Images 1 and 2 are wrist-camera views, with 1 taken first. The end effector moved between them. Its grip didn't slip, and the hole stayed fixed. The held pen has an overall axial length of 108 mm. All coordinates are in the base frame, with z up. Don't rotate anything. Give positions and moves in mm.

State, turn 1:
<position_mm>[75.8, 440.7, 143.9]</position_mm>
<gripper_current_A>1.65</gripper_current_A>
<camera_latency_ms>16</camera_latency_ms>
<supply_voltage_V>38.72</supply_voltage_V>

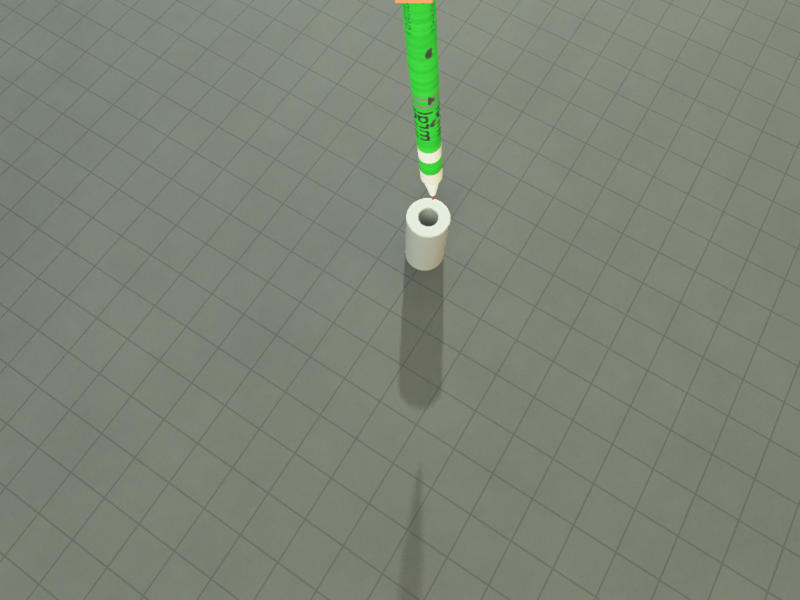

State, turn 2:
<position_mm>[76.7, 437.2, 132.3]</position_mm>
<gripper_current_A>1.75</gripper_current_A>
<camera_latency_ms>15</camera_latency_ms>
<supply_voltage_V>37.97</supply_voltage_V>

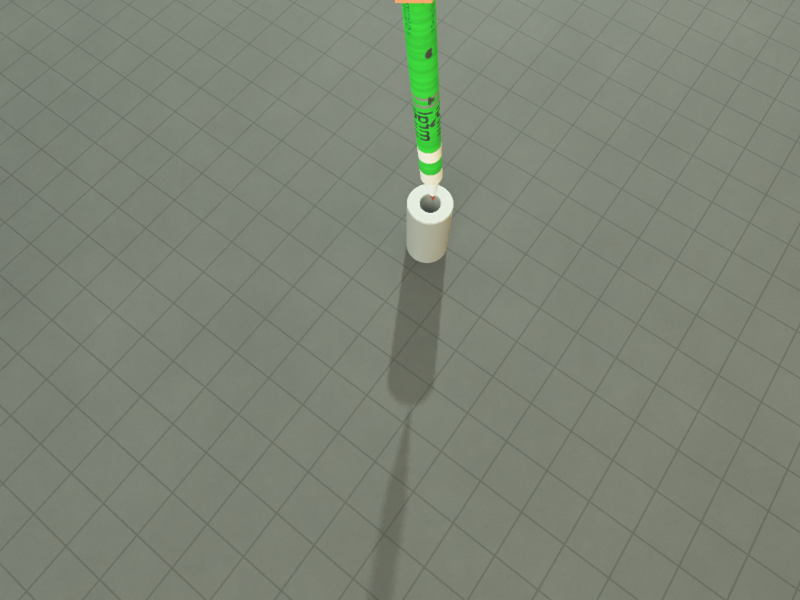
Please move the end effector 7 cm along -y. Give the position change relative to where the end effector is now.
[0.0, -70.0, 0.0]

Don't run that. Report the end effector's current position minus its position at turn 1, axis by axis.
[0.9, -3.5, -11.6]

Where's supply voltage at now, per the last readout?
37.97 V
